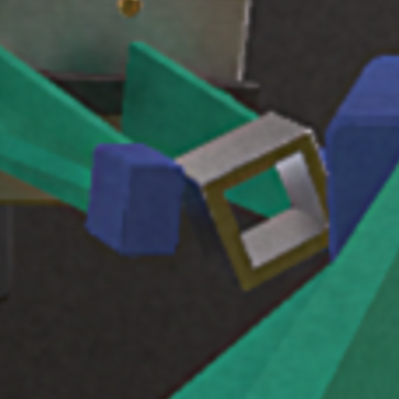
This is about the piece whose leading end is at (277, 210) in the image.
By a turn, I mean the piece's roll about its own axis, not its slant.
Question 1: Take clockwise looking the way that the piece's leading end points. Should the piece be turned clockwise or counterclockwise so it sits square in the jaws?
Counterclockwise
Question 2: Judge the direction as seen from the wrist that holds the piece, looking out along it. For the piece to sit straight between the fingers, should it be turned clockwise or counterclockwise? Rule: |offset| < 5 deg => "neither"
Counterclockwise
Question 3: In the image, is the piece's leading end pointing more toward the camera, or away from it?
Toward
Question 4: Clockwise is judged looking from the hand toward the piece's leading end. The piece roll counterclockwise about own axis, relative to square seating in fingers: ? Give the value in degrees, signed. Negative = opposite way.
-28
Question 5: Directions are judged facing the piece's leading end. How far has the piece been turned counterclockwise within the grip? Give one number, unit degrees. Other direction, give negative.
28
